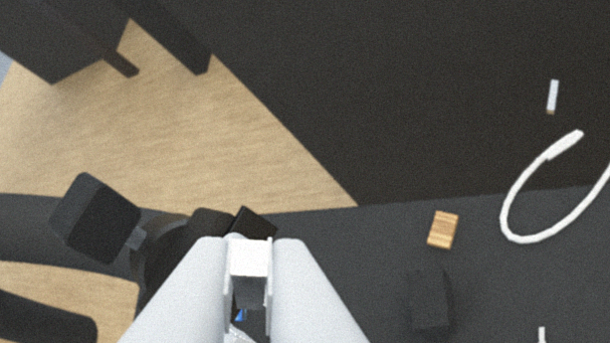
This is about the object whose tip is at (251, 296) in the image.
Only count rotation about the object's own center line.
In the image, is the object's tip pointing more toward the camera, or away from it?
away
